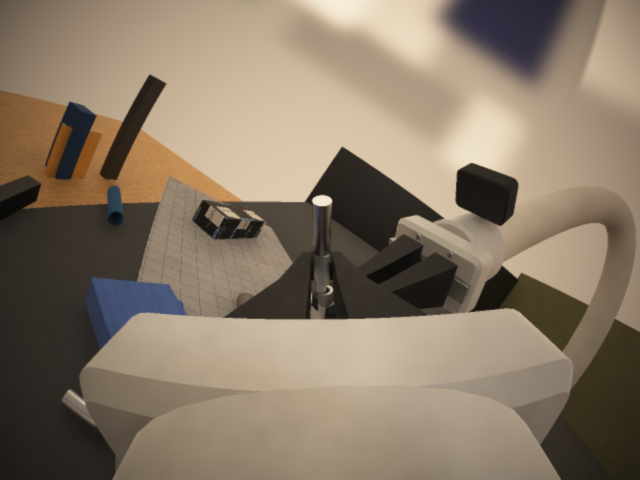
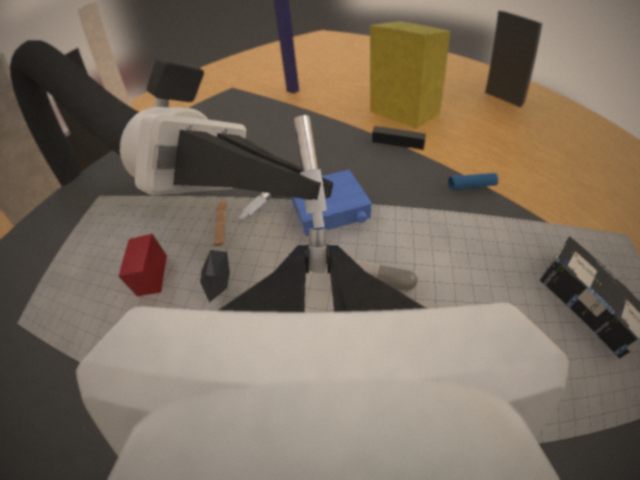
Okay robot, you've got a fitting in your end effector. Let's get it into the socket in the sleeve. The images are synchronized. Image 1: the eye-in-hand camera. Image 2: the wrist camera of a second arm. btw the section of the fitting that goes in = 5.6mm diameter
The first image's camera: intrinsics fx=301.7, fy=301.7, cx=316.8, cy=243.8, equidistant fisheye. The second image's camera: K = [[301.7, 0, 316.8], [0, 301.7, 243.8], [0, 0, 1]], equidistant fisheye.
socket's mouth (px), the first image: (325, 290)
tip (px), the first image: (321, 289)
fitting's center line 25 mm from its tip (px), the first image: (321, 259)
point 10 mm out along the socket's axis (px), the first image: (324, 277)
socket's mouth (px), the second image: (317, 228)
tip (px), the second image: (319, 227)
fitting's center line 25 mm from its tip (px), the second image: (312, 182)
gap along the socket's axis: 0.9 mm
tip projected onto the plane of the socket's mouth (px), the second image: (319, 228)
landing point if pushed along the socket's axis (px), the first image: (321, 290)
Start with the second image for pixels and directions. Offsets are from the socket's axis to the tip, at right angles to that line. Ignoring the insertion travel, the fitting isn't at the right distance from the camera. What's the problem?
It's too far from the camera.
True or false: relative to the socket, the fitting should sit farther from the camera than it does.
False
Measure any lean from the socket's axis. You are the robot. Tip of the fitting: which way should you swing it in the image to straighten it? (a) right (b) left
b
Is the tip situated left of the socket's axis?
no
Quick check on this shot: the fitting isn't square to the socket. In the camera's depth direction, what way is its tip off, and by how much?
Toward the camera, 2°
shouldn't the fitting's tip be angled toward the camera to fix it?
no
